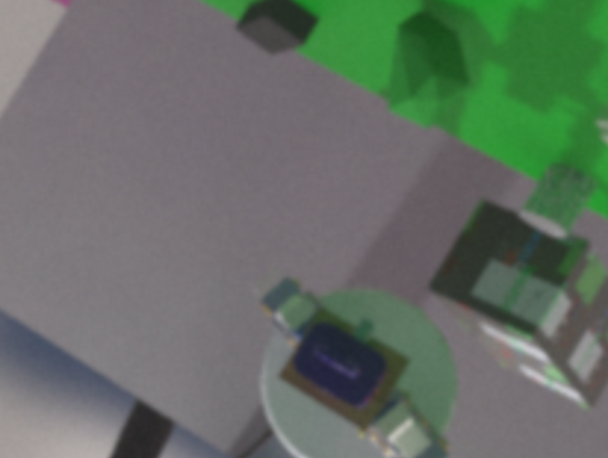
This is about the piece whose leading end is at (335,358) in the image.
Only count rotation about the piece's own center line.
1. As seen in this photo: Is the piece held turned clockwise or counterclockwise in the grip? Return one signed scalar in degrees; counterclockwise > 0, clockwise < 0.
18
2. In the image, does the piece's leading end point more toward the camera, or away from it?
Toward
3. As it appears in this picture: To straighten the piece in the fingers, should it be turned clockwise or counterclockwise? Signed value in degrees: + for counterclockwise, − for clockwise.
-18
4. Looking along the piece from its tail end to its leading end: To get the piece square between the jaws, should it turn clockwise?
No
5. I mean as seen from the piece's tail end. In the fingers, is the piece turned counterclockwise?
No
